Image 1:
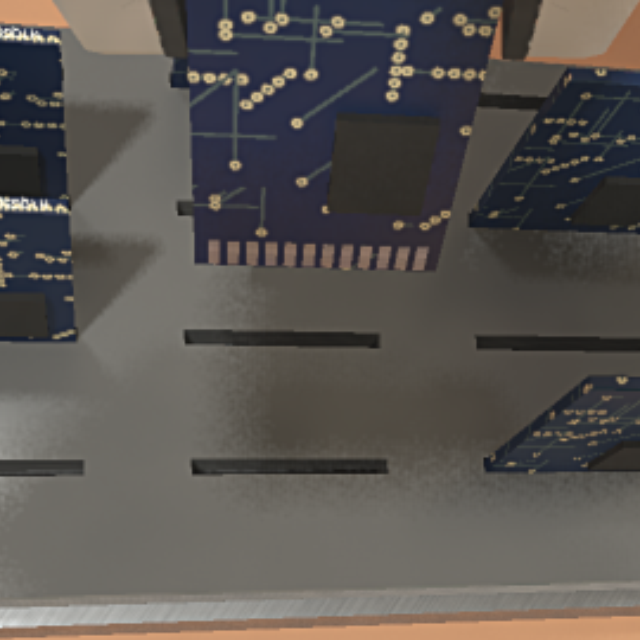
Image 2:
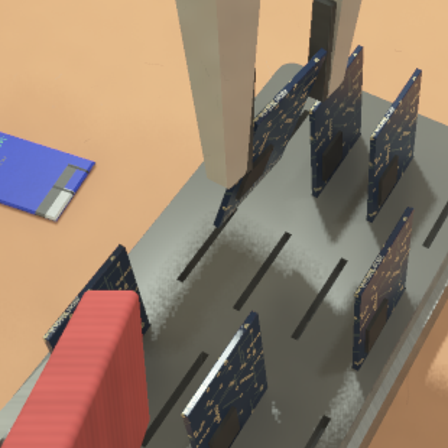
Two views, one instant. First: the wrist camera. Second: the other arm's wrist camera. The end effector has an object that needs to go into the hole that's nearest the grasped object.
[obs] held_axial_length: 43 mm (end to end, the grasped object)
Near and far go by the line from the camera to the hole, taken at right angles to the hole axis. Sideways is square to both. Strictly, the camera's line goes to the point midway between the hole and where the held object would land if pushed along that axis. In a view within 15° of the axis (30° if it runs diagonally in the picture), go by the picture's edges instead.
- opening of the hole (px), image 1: (283, 338)
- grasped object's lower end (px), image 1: (316, 263)
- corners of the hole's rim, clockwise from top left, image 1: (183, 329), (379, 332), (380, 348), (184, 344)
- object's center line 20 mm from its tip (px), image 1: (331, 121)
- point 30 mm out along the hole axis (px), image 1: (324, 245)
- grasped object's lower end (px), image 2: (247, 190)
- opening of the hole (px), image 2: (263, 270)
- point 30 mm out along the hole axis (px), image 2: (255, 205)
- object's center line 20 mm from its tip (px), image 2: (266, 145)
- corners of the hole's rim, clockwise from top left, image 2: (285, 231), (292, 234), (239, 311), (232, 307)
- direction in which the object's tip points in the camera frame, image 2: [-0.31, 0.55, 0.77]
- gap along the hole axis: 32.1 mm
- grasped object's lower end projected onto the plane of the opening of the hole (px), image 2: (256, 261)
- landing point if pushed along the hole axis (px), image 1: (274, 360)
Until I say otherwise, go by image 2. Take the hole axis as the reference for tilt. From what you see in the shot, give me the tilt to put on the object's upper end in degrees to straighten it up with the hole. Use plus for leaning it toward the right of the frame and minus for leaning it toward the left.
-15°
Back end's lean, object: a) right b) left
a
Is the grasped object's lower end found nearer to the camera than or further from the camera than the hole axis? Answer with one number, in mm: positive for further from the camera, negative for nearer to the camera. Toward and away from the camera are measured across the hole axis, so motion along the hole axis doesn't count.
+2.9
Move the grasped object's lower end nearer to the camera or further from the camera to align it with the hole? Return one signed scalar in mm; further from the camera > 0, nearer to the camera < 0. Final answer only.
-2.9
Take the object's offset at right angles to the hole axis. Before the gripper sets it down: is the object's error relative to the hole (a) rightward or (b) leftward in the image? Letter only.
b
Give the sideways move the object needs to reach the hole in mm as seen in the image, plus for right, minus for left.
+1.5 mm
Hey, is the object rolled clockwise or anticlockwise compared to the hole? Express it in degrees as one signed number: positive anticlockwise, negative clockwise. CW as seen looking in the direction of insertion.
-3
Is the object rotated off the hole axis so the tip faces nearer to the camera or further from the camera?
further
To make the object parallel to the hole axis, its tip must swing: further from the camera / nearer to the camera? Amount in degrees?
6 degrees nearer
